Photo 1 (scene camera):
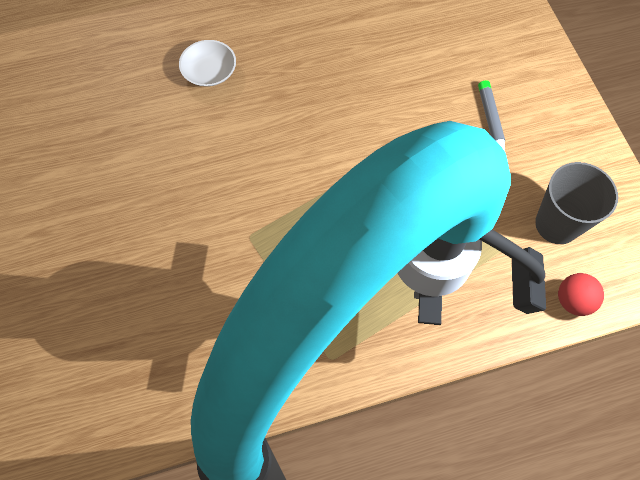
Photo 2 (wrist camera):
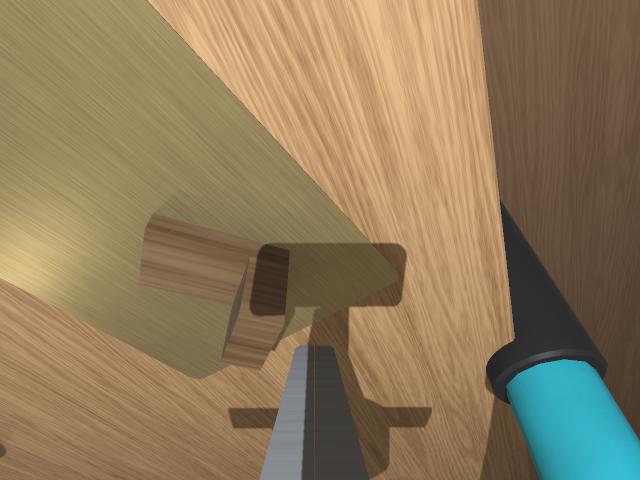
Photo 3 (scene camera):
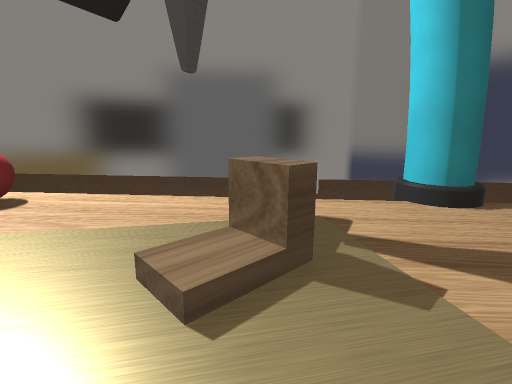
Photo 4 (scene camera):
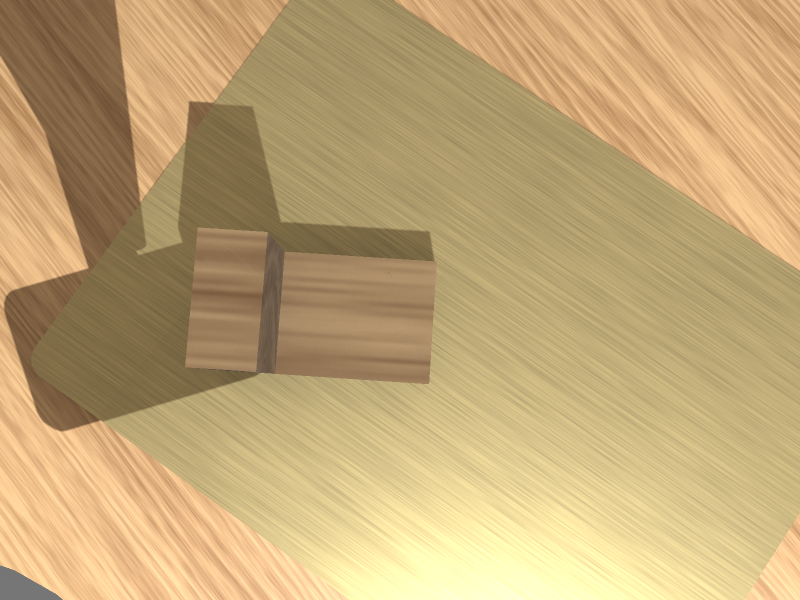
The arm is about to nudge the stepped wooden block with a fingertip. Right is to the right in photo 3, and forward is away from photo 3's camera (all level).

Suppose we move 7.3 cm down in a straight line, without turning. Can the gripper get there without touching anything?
Yes.
